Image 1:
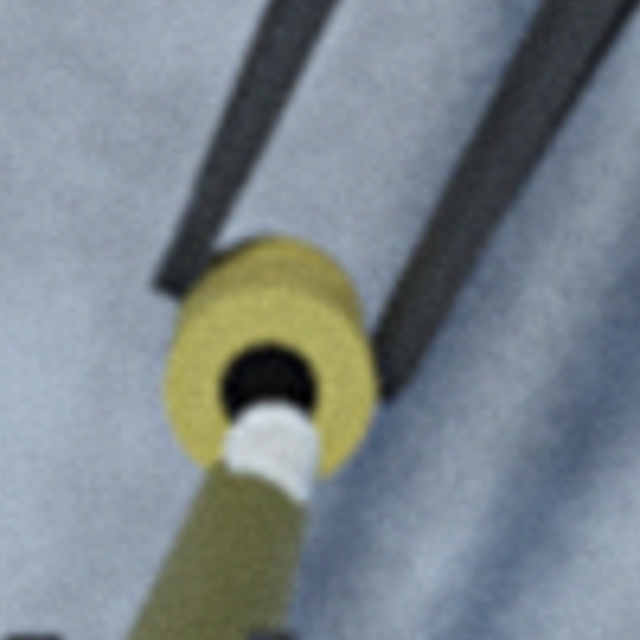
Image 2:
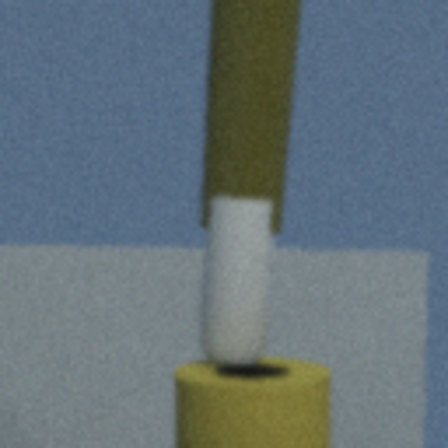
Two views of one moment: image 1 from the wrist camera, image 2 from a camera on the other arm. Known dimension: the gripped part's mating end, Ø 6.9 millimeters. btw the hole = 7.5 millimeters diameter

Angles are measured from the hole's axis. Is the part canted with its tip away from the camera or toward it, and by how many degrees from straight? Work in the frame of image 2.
Tip toward the camera, 5°
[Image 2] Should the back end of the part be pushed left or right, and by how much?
Left, 4°
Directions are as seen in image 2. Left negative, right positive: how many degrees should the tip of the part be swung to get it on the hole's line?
4°
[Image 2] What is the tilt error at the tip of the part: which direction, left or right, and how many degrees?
Left, 4°
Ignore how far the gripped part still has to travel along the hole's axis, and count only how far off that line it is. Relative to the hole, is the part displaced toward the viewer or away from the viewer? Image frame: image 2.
Away from the viewer
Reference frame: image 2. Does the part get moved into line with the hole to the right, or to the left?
right
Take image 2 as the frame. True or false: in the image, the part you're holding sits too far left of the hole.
True
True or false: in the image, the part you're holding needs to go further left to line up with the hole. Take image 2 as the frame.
False
